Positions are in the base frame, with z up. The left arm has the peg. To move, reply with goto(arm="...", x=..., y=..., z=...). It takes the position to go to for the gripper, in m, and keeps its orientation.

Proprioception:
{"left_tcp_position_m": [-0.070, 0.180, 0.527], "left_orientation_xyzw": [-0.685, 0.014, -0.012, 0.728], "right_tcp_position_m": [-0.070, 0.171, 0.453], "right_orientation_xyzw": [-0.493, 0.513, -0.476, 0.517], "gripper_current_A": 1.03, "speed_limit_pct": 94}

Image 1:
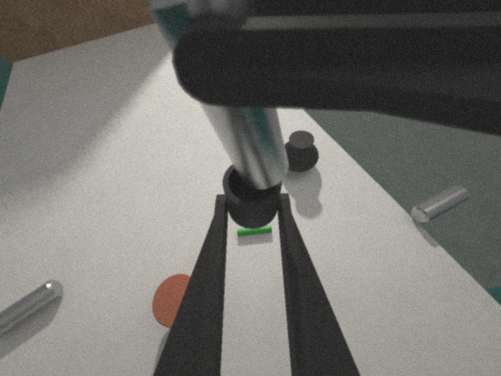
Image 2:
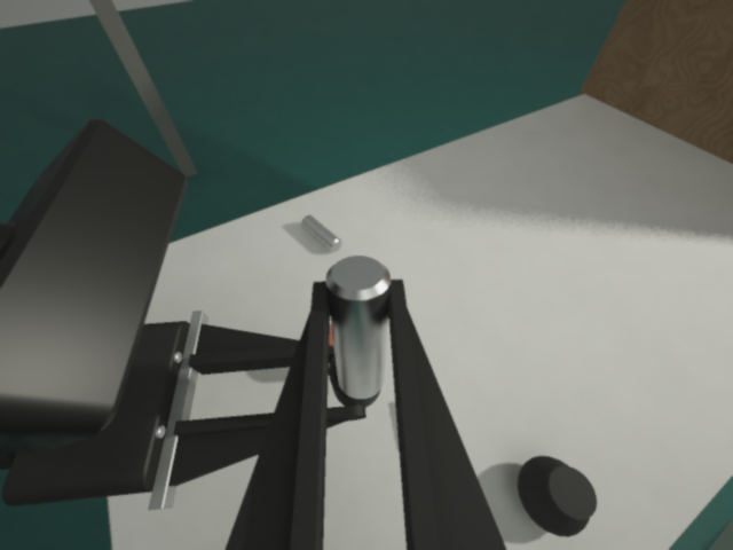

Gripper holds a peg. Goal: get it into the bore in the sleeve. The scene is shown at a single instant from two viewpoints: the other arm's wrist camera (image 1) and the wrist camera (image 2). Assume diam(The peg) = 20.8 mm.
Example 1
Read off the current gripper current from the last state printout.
1.03 A
